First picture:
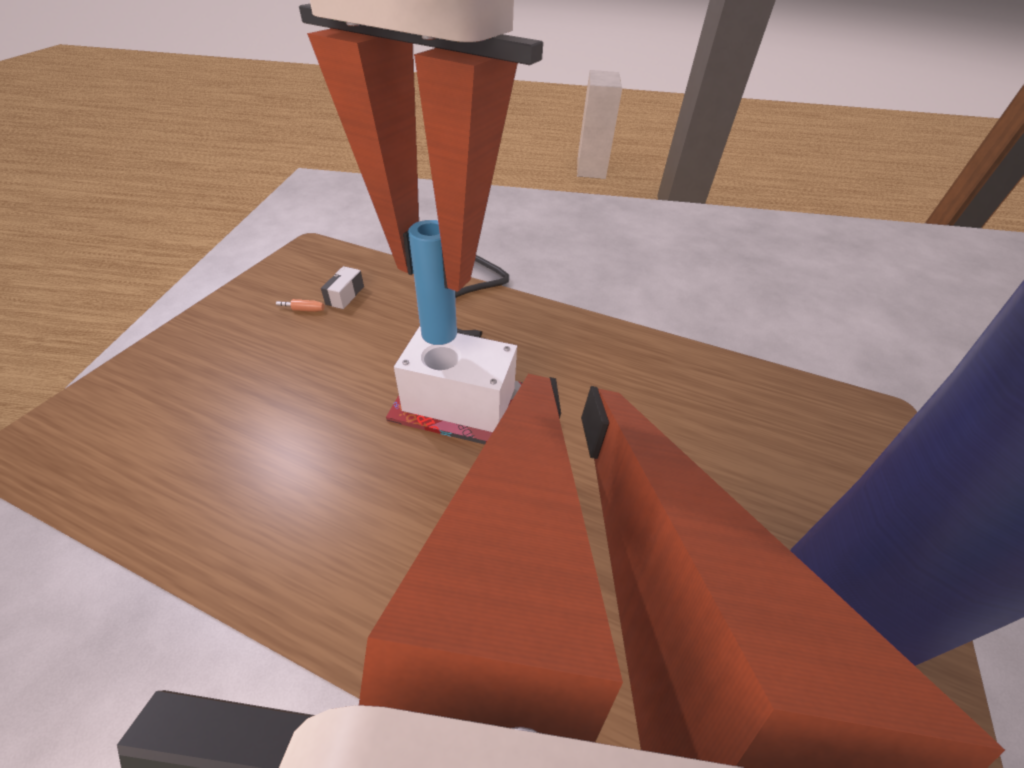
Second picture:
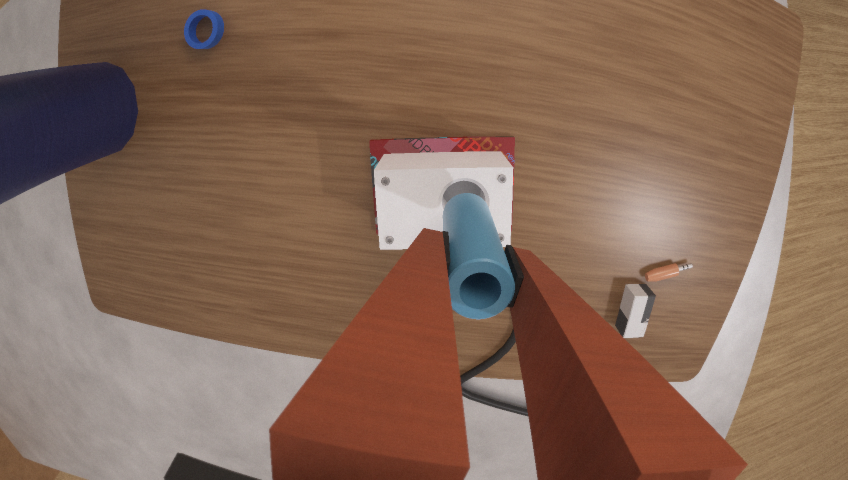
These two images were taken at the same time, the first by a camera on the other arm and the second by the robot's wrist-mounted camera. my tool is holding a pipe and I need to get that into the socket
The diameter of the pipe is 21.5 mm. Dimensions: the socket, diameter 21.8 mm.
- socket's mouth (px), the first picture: (441, 356)
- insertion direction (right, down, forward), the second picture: [0.03, -0.39, 0.92]
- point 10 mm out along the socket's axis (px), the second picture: (465, 209)
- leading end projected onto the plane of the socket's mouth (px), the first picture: (441, 356)
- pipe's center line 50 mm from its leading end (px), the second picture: (475, 265)
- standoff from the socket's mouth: 18.7 mm
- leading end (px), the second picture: (466, 215)
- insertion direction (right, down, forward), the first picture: [-0.04, 0.69, 0.72]
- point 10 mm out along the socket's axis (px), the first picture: (440, 344)

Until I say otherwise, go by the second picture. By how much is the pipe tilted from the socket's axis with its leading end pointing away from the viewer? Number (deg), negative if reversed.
0
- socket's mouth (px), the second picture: (463, 202)
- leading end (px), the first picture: (439, 333)
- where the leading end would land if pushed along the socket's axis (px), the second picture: (463, 203)
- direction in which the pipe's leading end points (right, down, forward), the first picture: [-0.04, 0.69, 0.72]
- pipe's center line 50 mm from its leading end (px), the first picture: (432, 260)
